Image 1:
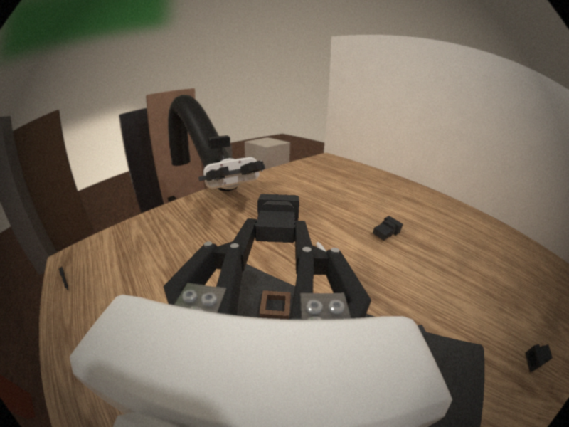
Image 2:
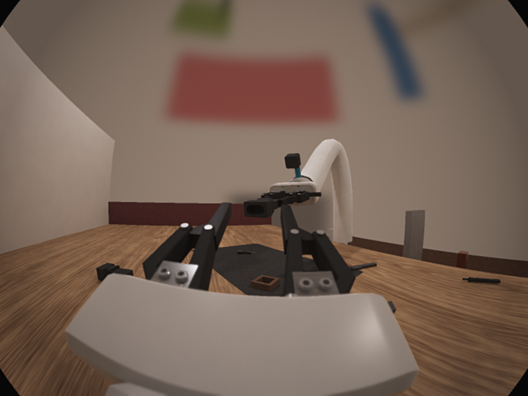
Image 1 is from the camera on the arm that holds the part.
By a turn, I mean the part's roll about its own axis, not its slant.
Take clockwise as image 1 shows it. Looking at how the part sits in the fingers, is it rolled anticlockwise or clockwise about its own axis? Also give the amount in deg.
0.0°
